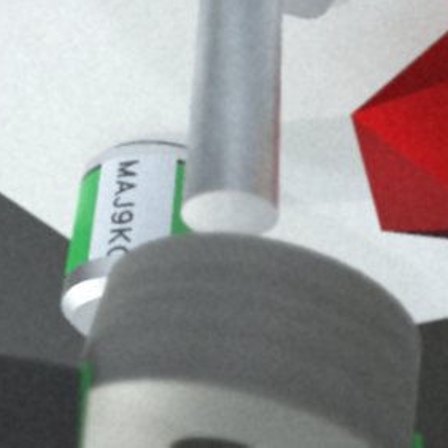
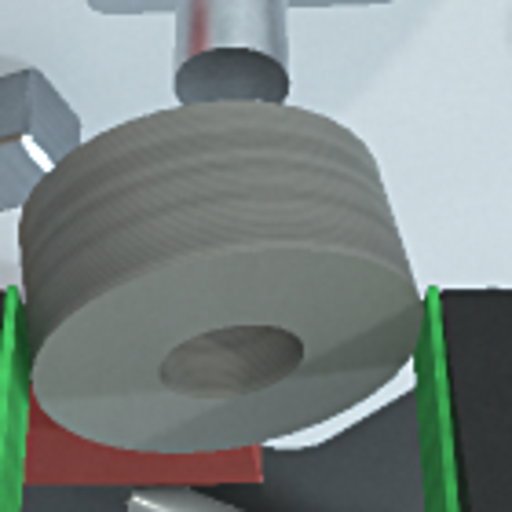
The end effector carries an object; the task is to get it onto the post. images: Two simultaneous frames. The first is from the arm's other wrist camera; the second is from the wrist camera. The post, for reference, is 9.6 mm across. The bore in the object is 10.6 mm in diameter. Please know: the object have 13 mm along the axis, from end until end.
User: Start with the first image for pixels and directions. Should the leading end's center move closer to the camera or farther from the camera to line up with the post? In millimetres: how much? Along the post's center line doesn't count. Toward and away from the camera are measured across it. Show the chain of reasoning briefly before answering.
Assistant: The first image: leading end at (260, 319), post at (229, 216)
The second image: leading end at (201, 220), post at (231, 86)
Let g be the gap along the axis, d the offset away from the first image's camera, and s the offset to the right in the first image
s ≈ 3.3 mm
In the first image it looks 9.1 mm out along the axis: 0.88 g + 0.48 d - 0.01 s = 9.1
In the second image it looks 10.6 mm out along the axis: 0.75 g - 0.61 d + 0.26 s = 10.6
Solving: g = 11.4 mm, d = -1.9 mm
So: 1.9 mm farther
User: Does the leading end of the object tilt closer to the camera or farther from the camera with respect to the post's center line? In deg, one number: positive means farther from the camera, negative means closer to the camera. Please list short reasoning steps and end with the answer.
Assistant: If it were straight, the object would be seen about 66° from end-on
It's seen about 63° from end-on
Its back end leans 66 - 63 = 3° closer to the camera, so its leading end points farther from the camera
So: 3
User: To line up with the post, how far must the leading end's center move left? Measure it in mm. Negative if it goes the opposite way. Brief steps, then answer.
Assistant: Leading end at (260, 319), post at (229, 216)
Gap along the axis ≈ 11.4 mm
Pushed straight on, it lands at (263, 208)
Its miss has a component of 33.6 px right
Scale that way ≈ 10.22 px/mm
Offset = 33.6 / 10.22 = 3.3 mm
So: 3.3
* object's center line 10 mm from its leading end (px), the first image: (238, 427)
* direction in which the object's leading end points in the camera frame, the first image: [0.21, -0.71, 0.67]
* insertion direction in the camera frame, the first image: [0.04, -0.77, 0.63]
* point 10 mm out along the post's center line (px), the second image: (231, 182)
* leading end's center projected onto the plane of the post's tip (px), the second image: (204, 109)
